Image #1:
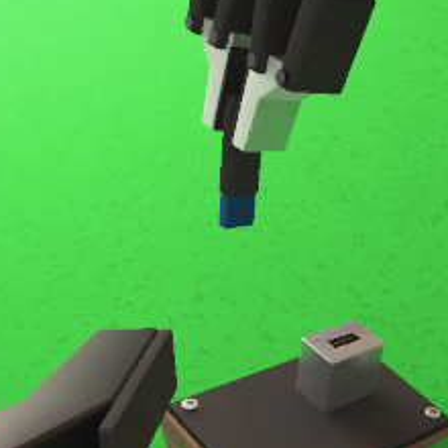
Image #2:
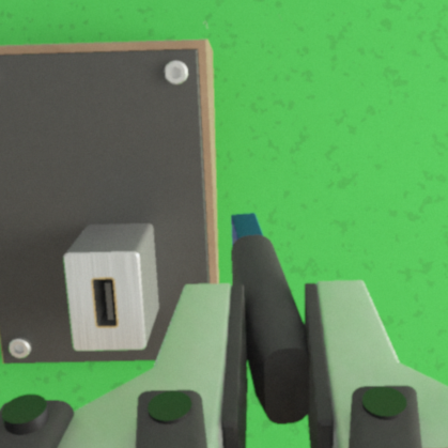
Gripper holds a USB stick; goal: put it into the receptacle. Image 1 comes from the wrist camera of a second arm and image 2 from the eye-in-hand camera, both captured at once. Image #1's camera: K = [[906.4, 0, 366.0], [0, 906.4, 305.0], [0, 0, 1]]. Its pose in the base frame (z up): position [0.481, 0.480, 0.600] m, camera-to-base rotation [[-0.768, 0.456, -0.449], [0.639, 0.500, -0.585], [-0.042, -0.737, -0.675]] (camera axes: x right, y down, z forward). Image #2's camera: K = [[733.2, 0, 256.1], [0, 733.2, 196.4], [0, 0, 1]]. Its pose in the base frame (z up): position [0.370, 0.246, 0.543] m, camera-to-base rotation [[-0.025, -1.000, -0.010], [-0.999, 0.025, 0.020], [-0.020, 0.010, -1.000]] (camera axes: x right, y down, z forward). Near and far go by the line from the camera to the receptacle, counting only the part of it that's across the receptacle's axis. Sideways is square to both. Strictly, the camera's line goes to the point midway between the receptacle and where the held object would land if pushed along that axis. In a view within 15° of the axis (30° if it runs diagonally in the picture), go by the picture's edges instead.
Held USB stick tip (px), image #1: [236, 225]
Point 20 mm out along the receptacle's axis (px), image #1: [352, 294]
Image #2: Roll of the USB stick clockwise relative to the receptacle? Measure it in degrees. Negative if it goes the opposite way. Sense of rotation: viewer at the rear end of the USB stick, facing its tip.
0
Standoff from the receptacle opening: 35.8 mm
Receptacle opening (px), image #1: [344, 340]
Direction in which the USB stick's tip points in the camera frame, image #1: [-0.13, 0.91, 0.39]
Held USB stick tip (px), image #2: [243, 243]
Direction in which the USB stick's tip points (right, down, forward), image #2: [-0.14, -0.35, 0.93]
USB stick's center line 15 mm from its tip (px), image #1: [239, 184]
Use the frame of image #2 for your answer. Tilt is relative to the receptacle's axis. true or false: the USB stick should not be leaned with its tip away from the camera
false
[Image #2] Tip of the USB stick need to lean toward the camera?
No
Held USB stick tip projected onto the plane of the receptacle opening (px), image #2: [248, 192]
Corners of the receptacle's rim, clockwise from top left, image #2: [92, 279], [113, 278], [117, 326], [96, 326]
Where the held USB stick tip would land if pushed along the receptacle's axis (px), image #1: [228, 310]
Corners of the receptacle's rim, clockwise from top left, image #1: [326, 341], [352, 332], [361, 339], [335, 348]
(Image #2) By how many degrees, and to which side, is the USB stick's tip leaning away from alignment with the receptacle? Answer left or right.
10 degrees, left
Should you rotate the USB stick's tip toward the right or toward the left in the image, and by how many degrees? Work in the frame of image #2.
Toward the right, 10°
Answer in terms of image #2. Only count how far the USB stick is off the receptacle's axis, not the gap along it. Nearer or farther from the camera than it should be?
nearer
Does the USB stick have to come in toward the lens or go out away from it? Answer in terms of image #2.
out
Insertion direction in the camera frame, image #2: [0.01, -0.27, 0.96]
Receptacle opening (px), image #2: [104, 302]
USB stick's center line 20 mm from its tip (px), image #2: [259, 293]
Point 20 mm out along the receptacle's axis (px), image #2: [85, 340]
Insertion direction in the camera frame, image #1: [-0.16, 0.83, 0.54]
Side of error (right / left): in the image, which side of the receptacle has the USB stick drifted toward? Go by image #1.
Left
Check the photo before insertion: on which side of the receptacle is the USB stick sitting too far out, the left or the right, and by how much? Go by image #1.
The left, 43.5 mm
